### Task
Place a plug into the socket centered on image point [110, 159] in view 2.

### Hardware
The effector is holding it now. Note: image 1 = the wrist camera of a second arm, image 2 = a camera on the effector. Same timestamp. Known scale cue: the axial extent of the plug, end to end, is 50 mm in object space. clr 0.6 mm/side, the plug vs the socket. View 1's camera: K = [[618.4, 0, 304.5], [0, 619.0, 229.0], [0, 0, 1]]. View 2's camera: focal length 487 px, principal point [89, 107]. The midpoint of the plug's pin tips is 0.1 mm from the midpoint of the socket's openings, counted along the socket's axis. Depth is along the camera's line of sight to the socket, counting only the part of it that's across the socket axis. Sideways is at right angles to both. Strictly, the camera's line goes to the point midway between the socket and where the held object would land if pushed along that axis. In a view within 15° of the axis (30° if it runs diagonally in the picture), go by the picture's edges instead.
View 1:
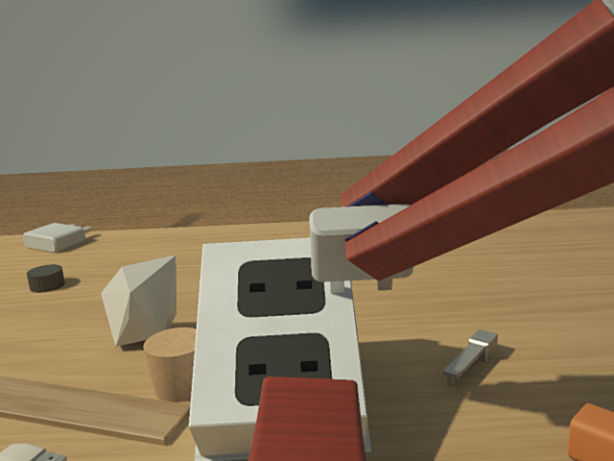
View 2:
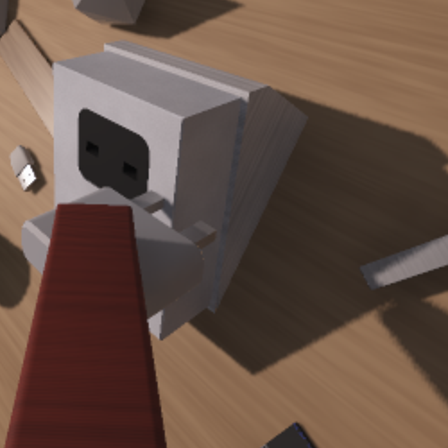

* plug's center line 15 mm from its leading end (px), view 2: [150, 230]
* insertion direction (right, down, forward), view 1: [0.03, 0.65, 0.76]

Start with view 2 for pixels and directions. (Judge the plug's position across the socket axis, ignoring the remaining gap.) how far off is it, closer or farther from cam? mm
closer, 25 mm
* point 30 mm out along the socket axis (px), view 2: [45, 184]
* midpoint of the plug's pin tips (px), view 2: [182, 213]
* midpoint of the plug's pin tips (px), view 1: [360, 288]
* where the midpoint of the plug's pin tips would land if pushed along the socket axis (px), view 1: [360, 288]
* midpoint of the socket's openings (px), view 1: [280, 286]
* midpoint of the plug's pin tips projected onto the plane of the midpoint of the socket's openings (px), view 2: [182, 213]
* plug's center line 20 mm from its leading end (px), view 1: [362, 262]
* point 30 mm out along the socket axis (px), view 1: [276, 245]

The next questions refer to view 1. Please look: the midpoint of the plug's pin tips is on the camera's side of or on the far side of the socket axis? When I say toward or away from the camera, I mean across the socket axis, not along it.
camera's side

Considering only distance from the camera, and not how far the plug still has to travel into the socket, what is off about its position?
It is too close to the camera
